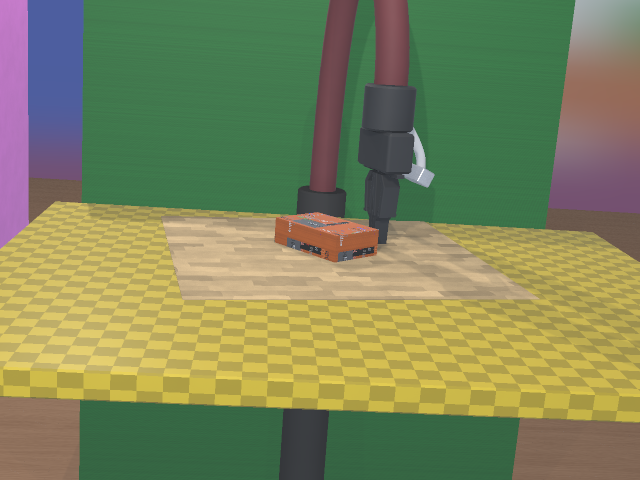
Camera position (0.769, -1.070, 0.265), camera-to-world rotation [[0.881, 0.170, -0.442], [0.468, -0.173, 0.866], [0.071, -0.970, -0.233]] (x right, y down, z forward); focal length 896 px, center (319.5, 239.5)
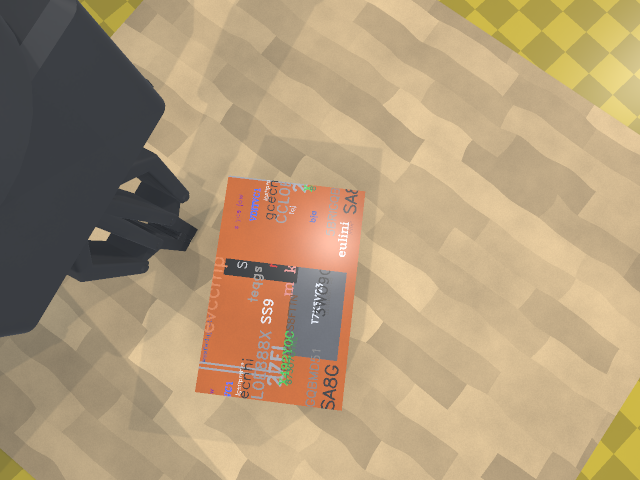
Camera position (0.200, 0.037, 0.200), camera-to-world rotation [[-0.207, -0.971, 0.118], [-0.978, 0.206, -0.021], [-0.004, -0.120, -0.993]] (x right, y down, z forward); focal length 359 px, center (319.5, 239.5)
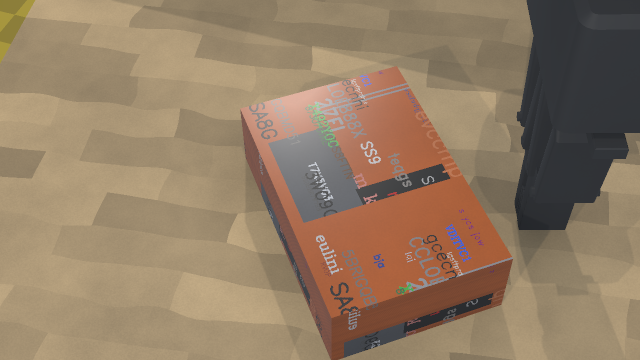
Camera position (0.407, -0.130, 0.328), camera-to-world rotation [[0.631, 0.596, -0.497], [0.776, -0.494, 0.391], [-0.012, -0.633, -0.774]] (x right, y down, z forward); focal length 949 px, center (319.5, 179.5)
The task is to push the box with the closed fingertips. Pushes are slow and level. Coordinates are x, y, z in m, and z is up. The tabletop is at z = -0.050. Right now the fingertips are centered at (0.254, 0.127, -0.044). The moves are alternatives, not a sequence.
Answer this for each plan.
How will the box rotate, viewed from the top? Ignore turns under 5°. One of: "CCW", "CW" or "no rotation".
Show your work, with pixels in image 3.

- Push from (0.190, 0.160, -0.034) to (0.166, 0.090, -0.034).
Center of mass: (366, 203)
Path: (494, 97) to (364, 134)
Looking along the push, its line passes 0.044 m right of the center of mass.
Pushing on the right turns it counterclockwise.
Answer: CCW

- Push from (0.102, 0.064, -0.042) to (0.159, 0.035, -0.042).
Center of mass: (366, 203)
Path: (250, 99) to (272, 189)
Looking along the push, its line passes 0.041 m right of the center of mass.
Pushing on the right turns it counterclockwise.
Answer: CCW

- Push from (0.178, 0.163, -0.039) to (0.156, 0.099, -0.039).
Center of mass: (366, 203)
Path: (481, 88) to (364, 121)
Looking along the push, its line passes 0.056 m right of the center of mass.
Pushing on the right turns it counterclockwise.
Answer: CCW

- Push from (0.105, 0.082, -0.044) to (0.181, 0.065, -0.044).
Center of mass: (366, 203)
Path: (281, 89) to (346, 188)
The line of the push goes through the center of mass.
That leaves almost no lever to turn it.
Answer: no rotation

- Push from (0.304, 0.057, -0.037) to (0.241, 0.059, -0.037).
Center of mass: (366, 203)
Path: (517, 359) to (420, 263)
The line of the push goes through the center of mass.
That leaves almost no lever to turn it.
Answer: no rotation
